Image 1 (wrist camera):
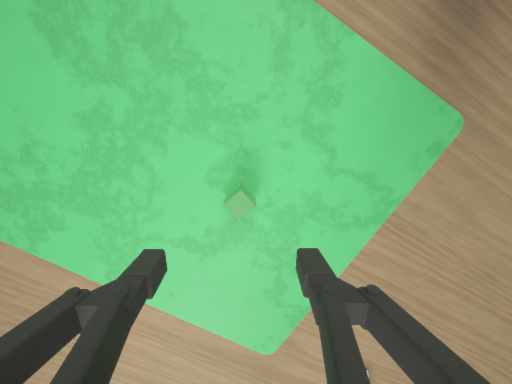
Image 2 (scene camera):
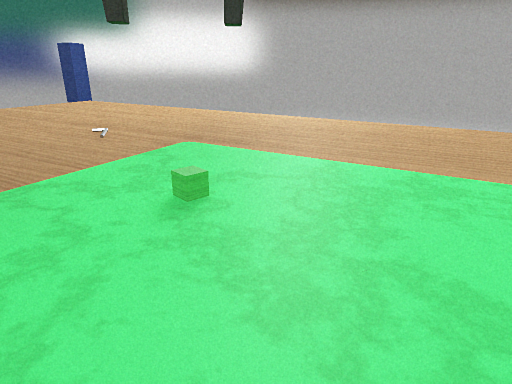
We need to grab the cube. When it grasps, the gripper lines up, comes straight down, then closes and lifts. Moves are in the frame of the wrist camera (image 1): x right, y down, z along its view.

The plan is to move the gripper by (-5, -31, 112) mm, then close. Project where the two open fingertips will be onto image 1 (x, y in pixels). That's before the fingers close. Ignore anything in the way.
(205, 193) and (271, 193)

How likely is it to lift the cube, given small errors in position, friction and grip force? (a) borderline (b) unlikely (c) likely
a

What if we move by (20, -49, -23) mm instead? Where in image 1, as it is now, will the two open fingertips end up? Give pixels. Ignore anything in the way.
(196, 150) and (355, 150)

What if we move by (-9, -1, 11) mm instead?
(156, 252) and (274, 251)

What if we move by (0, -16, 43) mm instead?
(190, 218) and (285, 217)

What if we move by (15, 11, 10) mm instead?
(202, 276) and (322, 275)
